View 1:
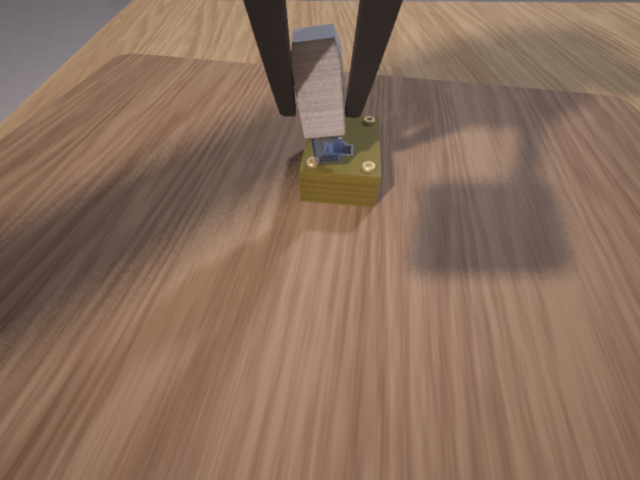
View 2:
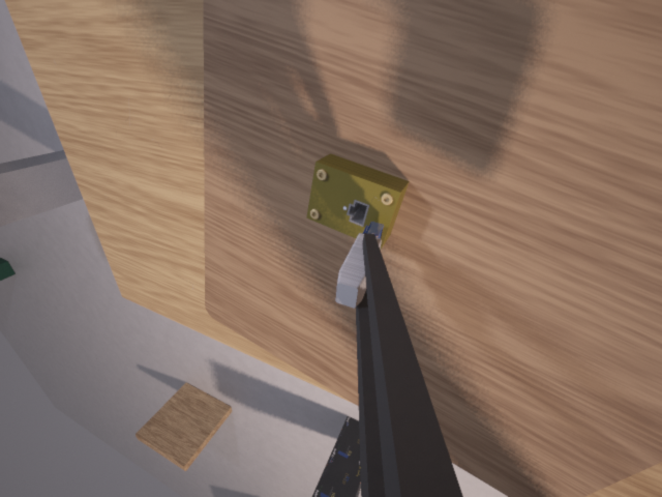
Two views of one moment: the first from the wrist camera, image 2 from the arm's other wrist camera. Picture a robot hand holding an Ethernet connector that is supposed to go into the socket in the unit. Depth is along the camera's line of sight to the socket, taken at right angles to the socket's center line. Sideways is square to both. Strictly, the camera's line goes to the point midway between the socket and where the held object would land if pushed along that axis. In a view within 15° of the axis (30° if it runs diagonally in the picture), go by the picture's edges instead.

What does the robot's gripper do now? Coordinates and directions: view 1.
Tilt the Ethernet connector's tail end 7 deg right and 5 deg away from the camera, pivoting on its tip. Roll it 5 deg clockwise, as seen from its tail end. Move the Ethernet connector 4.3 mm right and 12.8 mm away from the camera. Then guide it straight in.
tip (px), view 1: (328, 157)
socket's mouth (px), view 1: (338, 149)
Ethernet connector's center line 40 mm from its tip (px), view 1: (317, 64)
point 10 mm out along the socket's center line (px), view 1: (340, 130)
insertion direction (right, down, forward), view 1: [-0.02, 0.62, 0.79]
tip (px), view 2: (376, 231)
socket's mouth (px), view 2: (358, 213)
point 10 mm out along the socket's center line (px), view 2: (352, 220)
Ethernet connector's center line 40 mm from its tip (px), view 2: (353, 281)
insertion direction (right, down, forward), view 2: [0.43, -0.47, 0.78]
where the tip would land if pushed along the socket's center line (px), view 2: (378, 227)
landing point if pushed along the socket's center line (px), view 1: (328, 165)

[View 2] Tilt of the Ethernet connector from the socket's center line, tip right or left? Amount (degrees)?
left, 8 deg

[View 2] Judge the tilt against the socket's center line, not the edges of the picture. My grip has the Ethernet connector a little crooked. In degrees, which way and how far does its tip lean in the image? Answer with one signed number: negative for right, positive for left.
8°

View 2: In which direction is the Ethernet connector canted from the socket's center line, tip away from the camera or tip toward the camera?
toward

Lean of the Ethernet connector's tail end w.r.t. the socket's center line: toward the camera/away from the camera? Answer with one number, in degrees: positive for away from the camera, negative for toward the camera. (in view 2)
5
